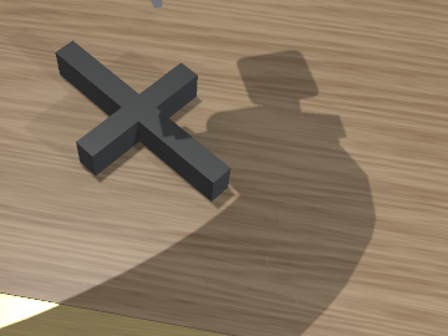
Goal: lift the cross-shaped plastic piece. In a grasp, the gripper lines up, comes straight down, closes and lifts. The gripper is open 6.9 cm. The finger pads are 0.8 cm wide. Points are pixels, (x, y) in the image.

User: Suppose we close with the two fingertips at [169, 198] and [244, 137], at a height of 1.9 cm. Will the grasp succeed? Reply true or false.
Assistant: true
